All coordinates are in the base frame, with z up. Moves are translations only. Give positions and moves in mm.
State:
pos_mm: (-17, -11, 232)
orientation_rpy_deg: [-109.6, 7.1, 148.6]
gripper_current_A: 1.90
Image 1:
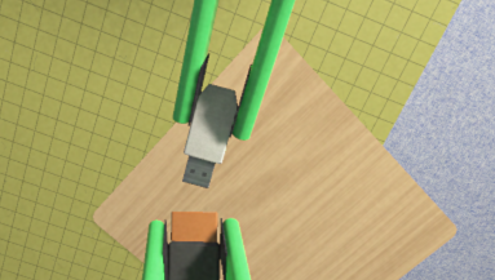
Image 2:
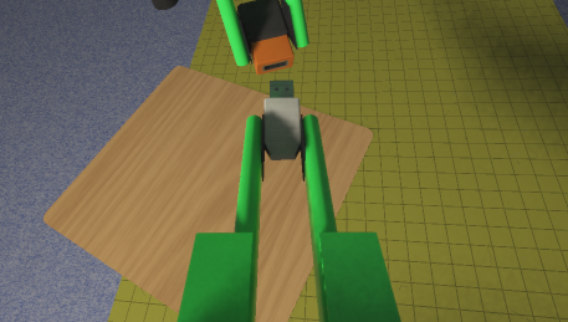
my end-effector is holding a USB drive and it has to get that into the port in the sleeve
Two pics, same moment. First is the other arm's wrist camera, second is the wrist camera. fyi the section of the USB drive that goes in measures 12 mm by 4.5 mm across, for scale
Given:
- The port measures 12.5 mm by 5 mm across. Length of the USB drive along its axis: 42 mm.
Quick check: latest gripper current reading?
1.90 A
